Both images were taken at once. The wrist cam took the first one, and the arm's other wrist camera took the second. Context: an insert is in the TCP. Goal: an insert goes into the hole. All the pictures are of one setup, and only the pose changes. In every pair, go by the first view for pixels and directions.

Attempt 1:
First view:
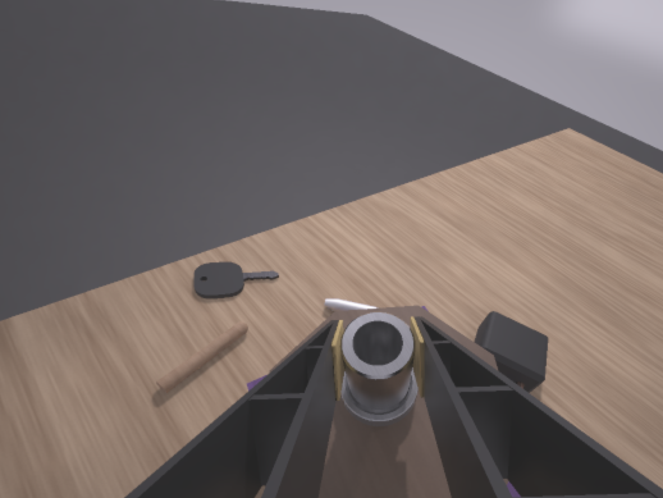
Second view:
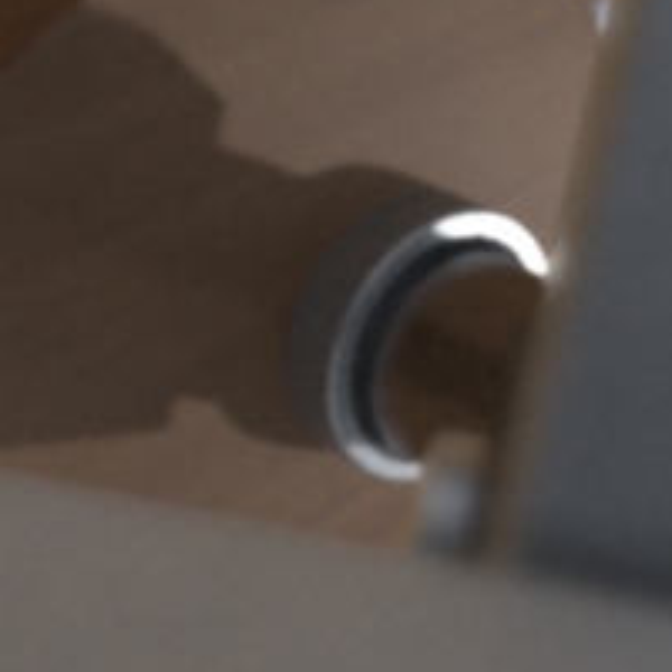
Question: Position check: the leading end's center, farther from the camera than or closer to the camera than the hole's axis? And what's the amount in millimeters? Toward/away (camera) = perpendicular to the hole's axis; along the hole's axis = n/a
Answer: 0.0 mm

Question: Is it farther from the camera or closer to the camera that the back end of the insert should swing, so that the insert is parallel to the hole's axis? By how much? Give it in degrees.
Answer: 0°

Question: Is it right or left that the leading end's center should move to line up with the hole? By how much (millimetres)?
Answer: Left, 0.1 mm
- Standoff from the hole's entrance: 1.7 mm

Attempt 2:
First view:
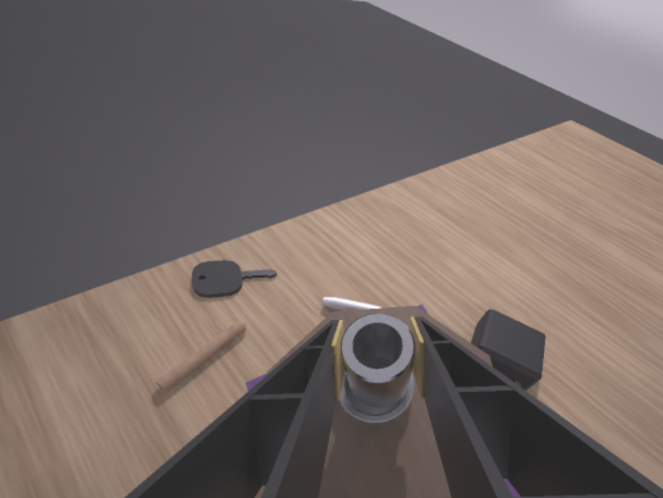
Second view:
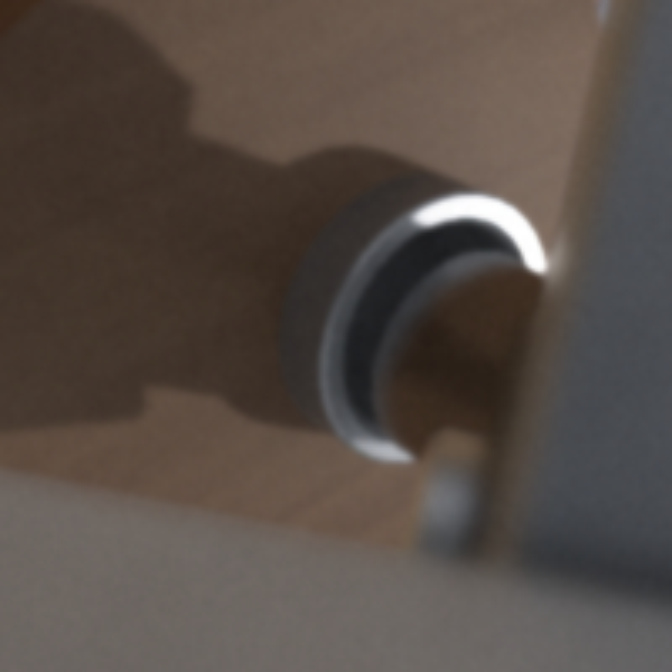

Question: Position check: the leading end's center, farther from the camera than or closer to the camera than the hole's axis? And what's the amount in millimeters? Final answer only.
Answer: Farther, 0.8 mm

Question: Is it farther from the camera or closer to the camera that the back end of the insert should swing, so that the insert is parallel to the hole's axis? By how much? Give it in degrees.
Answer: Farther, 2°

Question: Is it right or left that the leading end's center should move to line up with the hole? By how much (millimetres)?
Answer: Left, 1.6 mm
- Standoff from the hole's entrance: 2.7 mm

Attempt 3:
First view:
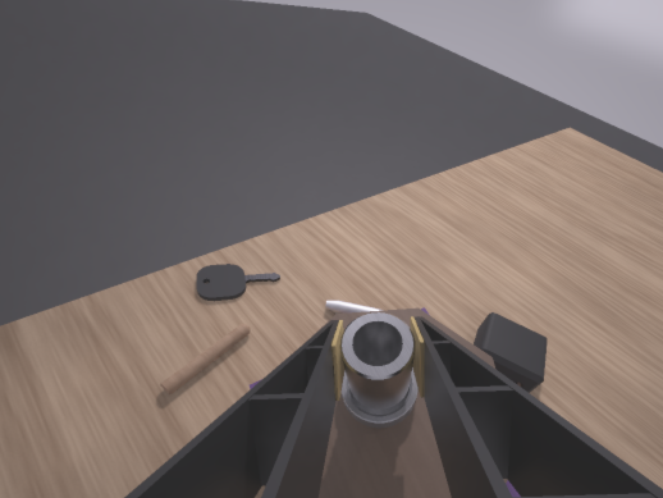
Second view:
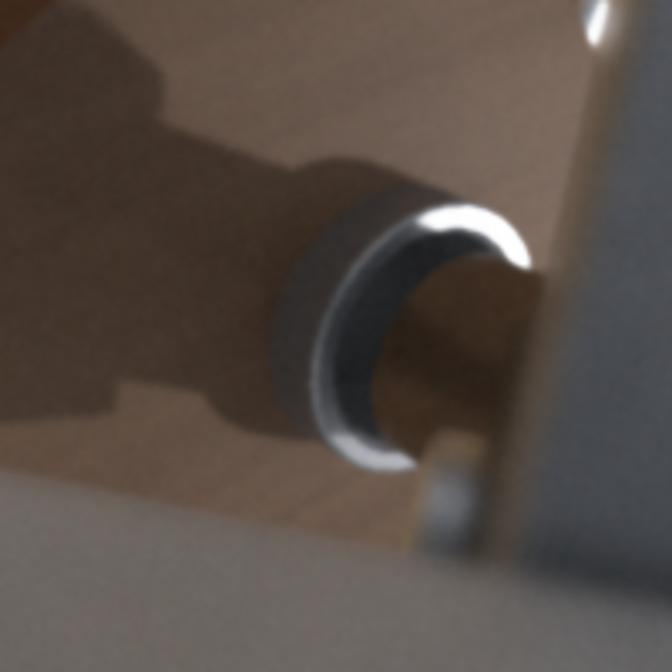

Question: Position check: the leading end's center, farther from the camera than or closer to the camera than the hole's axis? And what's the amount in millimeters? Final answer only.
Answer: 0.0 mm

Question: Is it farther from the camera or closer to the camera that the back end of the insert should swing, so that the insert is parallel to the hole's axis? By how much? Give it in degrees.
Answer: 0°

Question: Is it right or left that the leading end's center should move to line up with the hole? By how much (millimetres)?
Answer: Left, 0.1 mm
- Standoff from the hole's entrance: 4.3 mm

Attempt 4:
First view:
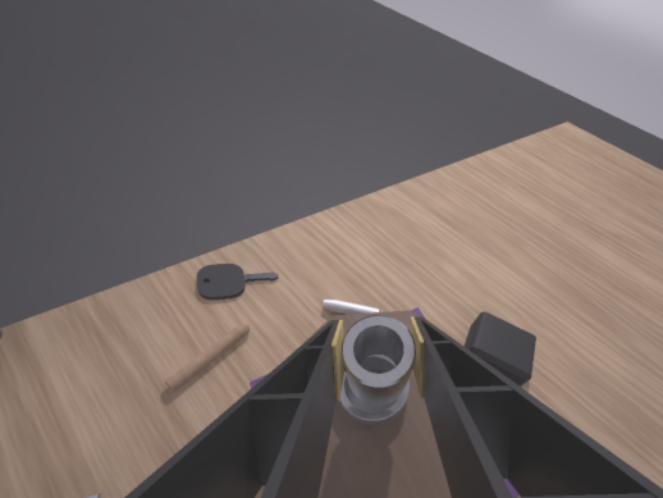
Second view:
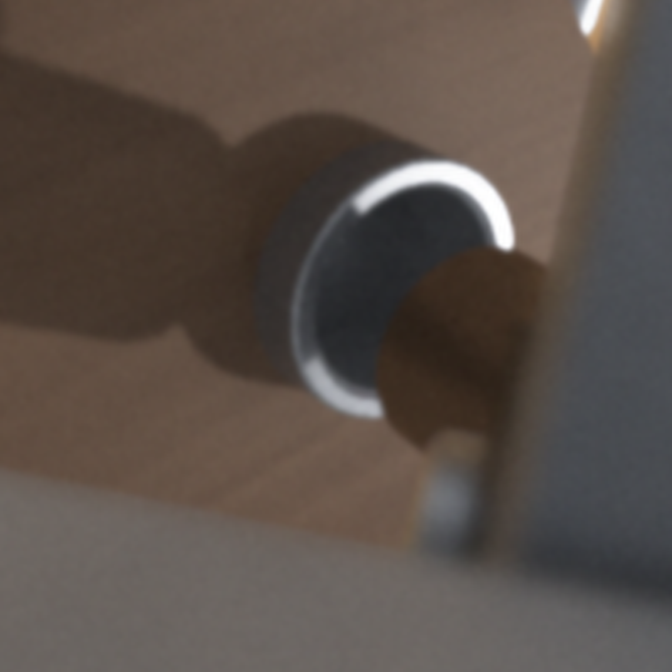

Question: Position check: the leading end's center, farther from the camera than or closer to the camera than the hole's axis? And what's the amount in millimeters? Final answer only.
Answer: Closer, 0.6 mm

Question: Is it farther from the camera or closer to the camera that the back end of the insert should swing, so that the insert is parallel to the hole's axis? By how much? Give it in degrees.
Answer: Farther, 6°

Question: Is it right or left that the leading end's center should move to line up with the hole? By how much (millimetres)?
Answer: Left, 2.0 mm
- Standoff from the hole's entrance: 10.8 mm

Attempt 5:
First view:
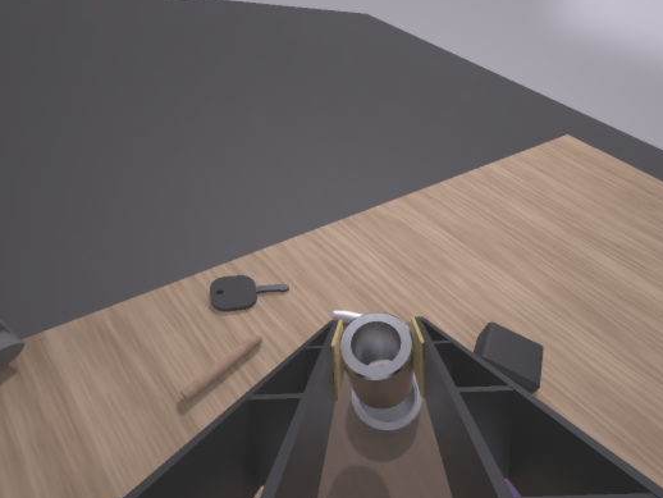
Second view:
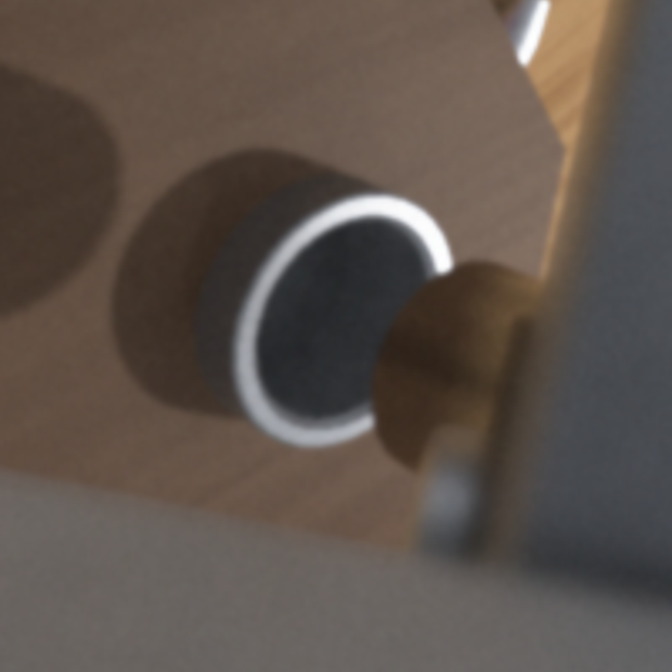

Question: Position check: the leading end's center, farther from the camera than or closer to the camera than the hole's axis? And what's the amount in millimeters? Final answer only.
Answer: Closer, 0.6 mm

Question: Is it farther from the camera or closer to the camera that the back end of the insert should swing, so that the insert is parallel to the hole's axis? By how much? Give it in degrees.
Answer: 0°

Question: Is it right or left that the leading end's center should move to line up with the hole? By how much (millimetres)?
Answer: Right, 1.7 mm
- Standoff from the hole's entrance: 16.9 mm
